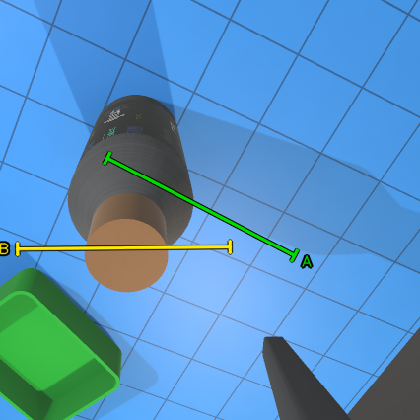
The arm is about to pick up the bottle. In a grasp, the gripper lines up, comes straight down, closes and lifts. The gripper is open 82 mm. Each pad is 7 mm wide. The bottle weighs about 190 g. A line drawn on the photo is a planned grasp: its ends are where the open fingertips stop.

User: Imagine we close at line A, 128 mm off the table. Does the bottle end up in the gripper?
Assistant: No
